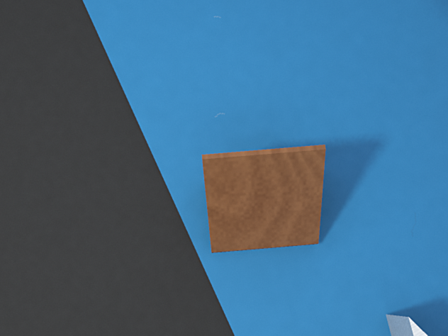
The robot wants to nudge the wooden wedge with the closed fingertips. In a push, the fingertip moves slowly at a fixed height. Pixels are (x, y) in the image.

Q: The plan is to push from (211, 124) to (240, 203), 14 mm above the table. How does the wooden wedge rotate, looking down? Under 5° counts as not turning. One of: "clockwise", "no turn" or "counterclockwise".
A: counterclockwise
